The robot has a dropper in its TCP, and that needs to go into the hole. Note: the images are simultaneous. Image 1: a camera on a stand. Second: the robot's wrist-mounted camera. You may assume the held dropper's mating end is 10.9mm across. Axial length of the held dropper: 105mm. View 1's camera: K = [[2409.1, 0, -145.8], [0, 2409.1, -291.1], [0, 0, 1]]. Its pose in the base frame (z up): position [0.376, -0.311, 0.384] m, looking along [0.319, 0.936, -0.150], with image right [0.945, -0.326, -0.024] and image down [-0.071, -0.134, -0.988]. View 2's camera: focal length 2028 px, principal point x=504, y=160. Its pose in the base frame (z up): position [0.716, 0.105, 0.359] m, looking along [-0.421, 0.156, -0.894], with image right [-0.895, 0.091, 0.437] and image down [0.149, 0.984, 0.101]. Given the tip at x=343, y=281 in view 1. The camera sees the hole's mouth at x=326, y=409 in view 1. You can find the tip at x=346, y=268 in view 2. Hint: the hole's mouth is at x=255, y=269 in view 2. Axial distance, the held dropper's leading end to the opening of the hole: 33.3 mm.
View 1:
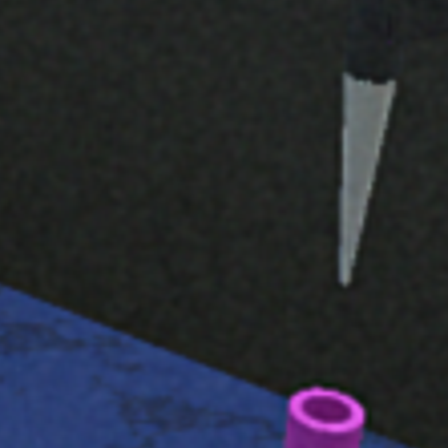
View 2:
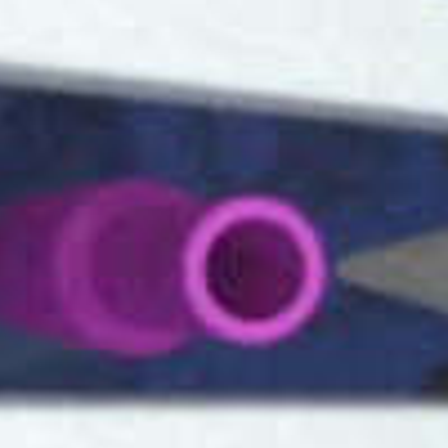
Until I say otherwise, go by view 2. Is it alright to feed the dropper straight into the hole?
Yes. It's lined up and straight, so push it straight in.
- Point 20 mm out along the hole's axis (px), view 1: x=336, y=332
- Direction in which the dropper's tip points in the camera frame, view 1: [-0.06, 0.96, 0.28]
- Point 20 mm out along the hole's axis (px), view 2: x=307, y=270
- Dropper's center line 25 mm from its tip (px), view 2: x=435, y=270
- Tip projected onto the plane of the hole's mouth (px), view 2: x=255, y=266
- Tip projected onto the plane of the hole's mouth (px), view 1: x=326, y=410

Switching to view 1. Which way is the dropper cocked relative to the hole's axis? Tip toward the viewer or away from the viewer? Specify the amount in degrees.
0°
